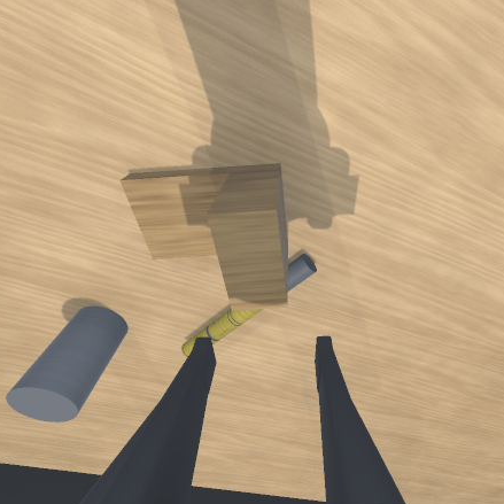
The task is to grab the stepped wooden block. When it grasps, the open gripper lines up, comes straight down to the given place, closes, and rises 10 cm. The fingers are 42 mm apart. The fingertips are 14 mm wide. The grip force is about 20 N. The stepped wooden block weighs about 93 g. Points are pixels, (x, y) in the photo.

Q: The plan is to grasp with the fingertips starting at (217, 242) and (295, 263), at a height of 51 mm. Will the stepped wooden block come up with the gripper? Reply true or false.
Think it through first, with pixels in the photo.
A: Way in: clear.
The fingers overlap it by 19 mm from their tips.
Width at the pads: 37 mm
Once gripped, the pads press on it about 10° from head-on.
Weight: about 93 g
Center of mass: (236, 226), 14 mm horizontally from the middle of where it's gripped
The pads can hold that.
Answer: true
